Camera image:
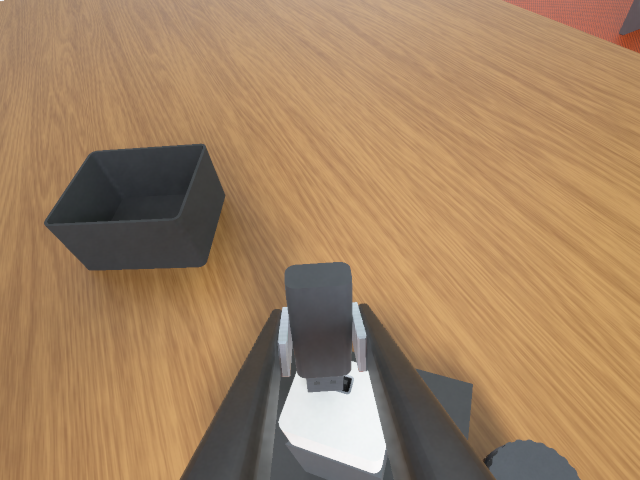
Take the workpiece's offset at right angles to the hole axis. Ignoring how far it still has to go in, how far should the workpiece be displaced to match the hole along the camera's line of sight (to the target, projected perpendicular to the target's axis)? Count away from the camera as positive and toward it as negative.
+1 mm
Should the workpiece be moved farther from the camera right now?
Yes
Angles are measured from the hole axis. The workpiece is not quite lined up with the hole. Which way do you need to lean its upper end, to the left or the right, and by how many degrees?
To the left, 6°
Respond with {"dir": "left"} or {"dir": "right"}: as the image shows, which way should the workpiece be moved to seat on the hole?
{"dir": "right"}
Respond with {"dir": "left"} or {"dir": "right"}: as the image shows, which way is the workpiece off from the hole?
{"dir": "left"}
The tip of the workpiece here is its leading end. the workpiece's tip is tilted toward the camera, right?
yes
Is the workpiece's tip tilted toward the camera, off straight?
Yes.
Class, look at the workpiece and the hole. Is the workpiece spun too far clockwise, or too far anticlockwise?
anticlockwise
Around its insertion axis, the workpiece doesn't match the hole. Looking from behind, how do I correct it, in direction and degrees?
Clockwise by 22°
